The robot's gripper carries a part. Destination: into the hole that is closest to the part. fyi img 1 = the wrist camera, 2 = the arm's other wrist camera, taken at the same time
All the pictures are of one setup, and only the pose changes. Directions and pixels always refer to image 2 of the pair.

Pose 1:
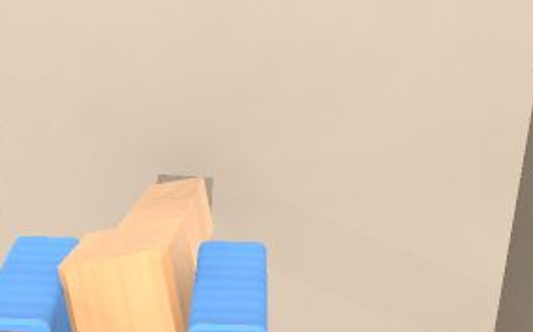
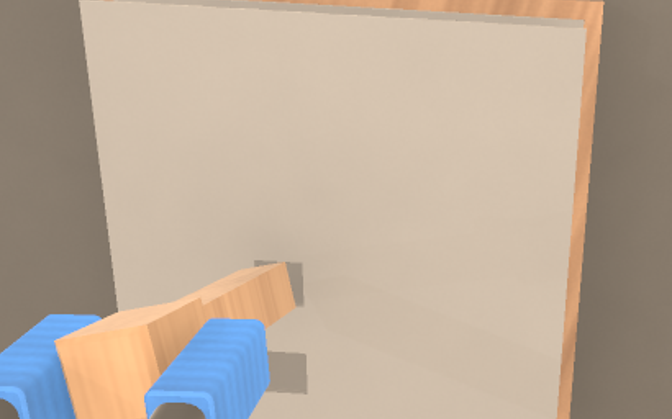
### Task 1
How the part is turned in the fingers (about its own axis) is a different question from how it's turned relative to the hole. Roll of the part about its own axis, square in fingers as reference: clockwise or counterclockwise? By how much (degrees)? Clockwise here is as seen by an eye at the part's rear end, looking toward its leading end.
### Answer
Counterclockwise, 12.0°

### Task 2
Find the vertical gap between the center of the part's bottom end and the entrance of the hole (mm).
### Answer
8.0 mm

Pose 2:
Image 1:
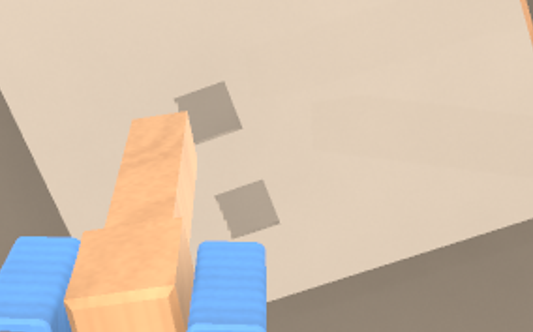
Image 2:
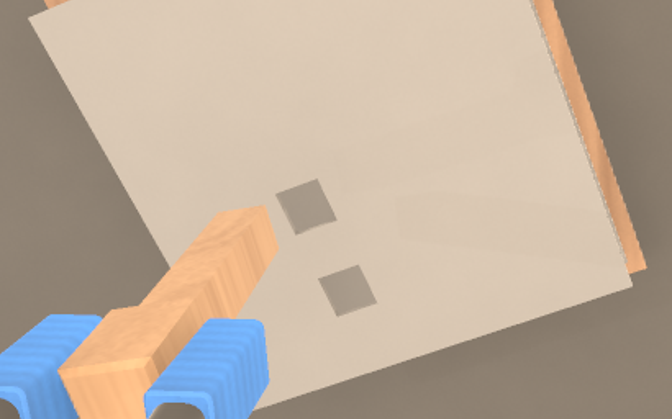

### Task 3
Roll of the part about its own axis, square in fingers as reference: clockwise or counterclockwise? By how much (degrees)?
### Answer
Counterclockwise, 10.5°

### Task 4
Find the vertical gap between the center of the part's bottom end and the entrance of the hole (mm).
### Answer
18.7 mm
